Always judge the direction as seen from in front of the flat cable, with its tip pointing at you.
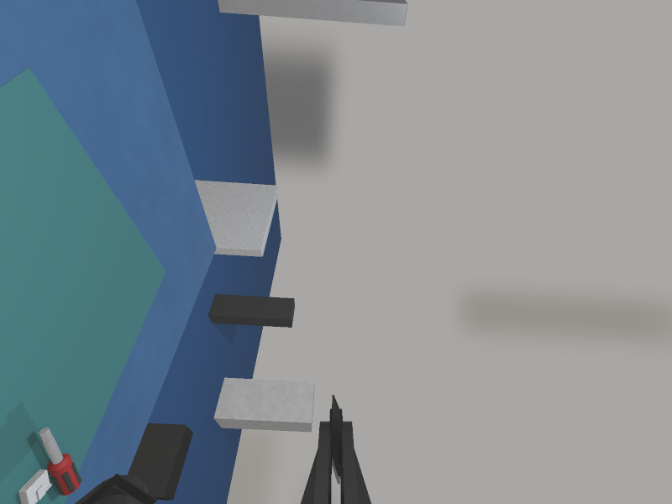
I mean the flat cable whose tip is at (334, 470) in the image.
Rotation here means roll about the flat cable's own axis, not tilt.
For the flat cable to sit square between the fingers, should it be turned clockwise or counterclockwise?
Counterclockwise
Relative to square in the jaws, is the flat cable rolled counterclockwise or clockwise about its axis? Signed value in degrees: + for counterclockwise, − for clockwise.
-17
